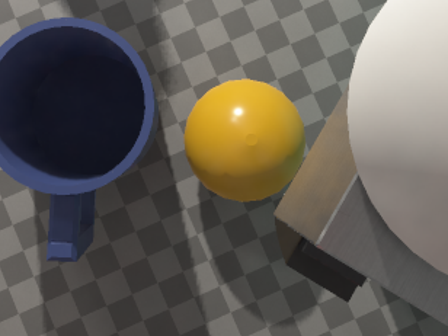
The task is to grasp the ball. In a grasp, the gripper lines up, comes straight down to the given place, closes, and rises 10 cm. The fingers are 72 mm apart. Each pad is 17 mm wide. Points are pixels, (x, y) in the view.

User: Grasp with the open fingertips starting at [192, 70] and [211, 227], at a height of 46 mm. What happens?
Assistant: It slips out of the fingers as they lift.
